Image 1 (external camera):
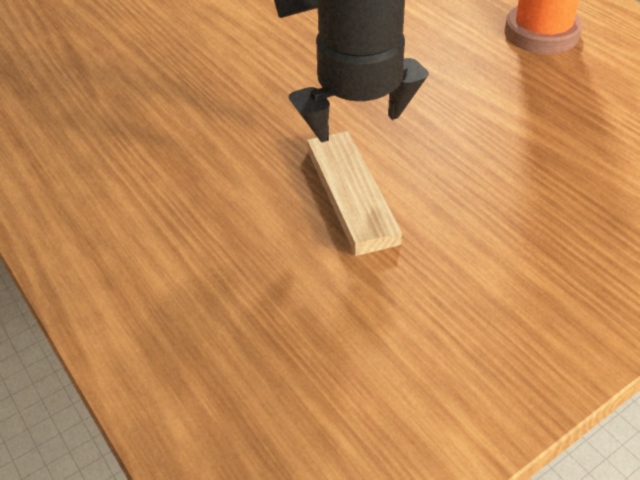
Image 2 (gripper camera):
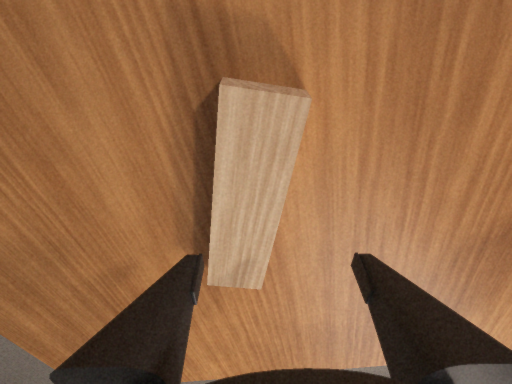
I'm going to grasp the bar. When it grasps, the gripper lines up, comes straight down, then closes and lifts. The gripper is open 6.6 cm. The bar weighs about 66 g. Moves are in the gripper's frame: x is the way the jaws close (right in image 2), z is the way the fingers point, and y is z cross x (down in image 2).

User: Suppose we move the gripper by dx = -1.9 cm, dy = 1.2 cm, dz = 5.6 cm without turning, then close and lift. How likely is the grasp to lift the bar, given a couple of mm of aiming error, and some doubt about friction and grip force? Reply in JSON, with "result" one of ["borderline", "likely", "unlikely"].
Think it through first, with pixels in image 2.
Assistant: Open fingertips: (190, 203) and (291, 203)
Their height above the table: 0.9 cm
Way in: clear.
The fingers overlap it by 0.7 cm from their tips.
Width at the pads: 4.4 cm
Once gripped, the pads press on it about 5° from head-on.
Weight: about 66 g
Center of mass: (246, 207), 0.4 cm horizontally from the middle of where it's gripped
The pads can hold that.
Answer: {"result": "likely"}

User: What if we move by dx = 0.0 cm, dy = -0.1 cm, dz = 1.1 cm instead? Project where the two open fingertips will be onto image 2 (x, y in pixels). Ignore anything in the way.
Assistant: (206, 239) and (345, 238)

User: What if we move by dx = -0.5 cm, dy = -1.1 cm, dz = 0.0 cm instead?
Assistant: (188, 242) and (346, 241)

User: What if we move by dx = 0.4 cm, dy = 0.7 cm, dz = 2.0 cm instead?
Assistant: (218, 238) and (344, 237)

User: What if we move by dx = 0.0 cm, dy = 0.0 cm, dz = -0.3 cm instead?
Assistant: (202, 264) and (354, 263)

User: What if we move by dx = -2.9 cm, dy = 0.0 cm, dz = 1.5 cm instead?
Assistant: (149, 236) and (284, 235)

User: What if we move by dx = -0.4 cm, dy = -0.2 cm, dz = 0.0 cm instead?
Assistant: (193, 257) and (343, 256)
